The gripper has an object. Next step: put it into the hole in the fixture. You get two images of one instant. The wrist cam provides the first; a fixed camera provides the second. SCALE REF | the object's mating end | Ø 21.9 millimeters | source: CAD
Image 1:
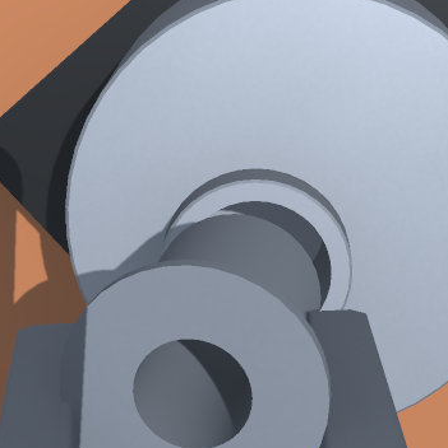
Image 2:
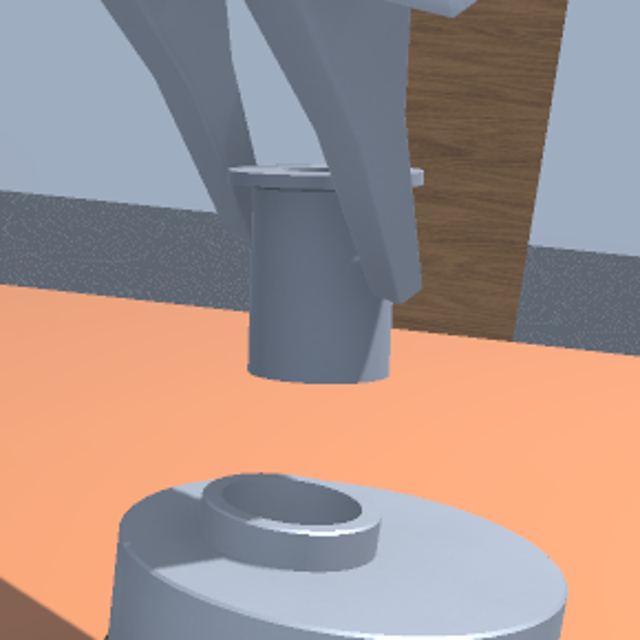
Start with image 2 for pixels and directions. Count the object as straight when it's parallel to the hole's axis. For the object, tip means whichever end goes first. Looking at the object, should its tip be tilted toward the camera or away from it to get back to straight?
away

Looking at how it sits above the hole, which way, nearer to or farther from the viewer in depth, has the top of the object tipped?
Away from the viewer

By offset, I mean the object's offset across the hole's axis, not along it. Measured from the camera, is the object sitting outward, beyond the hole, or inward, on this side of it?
Outward

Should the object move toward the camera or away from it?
toward

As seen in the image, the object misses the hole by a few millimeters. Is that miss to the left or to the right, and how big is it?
To the right, 1 mm

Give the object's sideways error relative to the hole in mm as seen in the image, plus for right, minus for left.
+1 mm

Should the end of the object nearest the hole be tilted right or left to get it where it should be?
left

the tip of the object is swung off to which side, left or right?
right

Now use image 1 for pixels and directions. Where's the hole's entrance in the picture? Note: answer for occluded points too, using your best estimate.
(255, 274)

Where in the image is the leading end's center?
(237, 294)

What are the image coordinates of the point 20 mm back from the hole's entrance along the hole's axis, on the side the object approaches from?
(253, 323)

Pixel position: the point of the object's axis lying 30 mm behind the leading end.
(195, 388)

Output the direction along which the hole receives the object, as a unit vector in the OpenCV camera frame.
[0.02, -0.36, 0.93]

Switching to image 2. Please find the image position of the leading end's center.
(317, 372)

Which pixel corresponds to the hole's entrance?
(291, 500)

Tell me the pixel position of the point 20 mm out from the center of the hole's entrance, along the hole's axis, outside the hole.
(307, 379)

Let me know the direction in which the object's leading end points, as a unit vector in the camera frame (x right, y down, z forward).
[0.00, 0.98, 0.19]

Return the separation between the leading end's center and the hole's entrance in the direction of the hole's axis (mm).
20 mm

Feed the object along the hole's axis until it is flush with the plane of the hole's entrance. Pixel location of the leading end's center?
(301, 493)

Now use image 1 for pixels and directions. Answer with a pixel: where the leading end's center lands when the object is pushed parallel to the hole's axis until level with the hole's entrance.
(240, 247)

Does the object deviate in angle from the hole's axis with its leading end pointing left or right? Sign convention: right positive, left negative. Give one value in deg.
+7

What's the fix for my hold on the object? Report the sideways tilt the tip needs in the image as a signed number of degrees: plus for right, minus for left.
-7°
